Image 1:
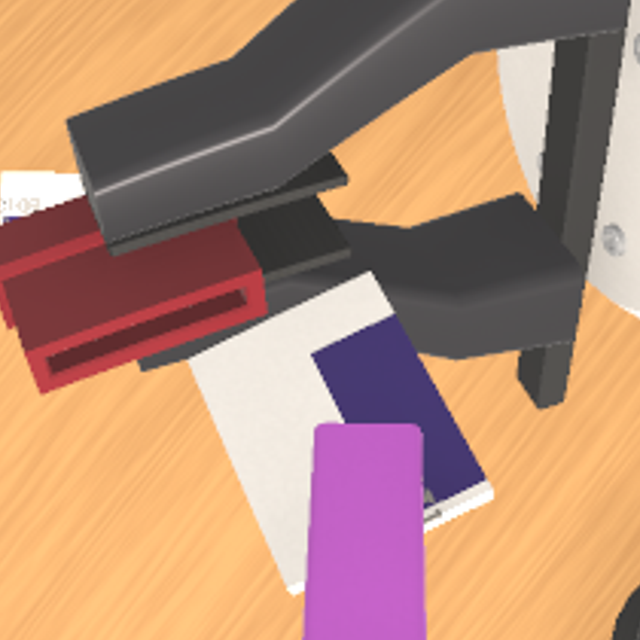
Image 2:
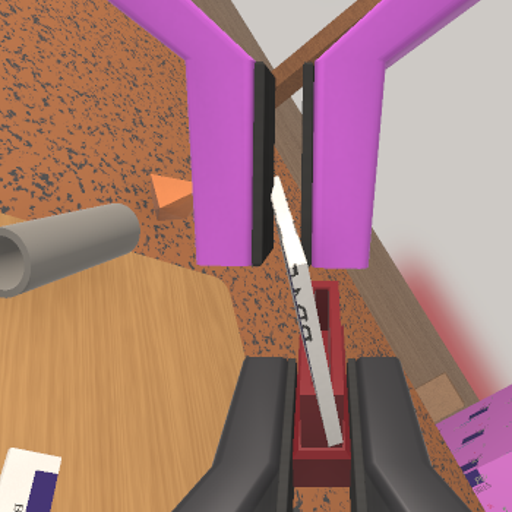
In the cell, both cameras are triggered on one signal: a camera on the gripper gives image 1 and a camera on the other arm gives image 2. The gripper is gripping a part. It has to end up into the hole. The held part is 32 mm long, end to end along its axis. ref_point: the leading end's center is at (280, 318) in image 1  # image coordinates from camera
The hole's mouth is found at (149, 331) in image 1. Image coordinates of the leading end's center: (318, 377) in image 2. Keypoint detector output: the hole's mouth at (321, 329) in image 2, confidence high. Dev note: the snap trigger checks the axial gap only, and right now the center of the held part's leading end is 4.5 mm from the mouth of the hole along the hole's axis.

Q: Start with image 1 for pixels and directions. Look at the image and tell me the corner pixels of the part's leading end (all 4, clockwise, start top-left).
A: (186, 358), (370, 269), (372, 279), (192, 367)

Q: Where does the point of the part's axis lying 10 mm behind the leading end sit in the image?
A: (312, 382)

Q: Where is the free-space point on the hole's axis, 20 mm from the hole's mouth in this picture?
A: (203, 452)

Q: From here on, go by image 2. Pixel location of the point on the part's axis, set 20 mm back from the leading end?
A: (297, 282)

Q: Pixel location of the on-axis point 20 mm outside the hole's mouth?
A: (321, 246)

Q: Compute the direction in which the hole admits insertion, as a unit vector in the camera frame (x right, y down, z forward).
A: [0.00, 0.91, 0.42]

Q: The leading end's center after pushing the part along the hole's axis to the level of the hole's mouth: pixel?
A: (318, 396)

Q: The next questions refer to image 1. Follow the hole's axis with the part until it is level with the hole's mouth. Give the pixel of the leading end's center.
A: (266, 294)

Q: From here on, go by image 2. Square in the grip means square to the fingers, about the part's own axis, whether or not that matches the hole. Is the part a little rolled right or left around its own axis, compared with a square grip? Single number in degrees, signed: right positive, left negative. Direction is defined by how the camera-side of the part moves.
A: +15

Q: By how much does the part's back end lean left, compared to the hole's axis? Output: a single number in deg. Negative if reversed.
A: +9

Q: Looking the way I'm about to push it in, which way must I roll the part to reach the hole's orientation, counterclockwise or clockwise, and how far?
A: Clockwise, 13°.

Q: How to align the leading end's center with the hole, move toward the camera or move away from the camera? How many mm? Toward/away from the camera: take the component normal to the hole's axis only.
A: Away, 15.0 mm
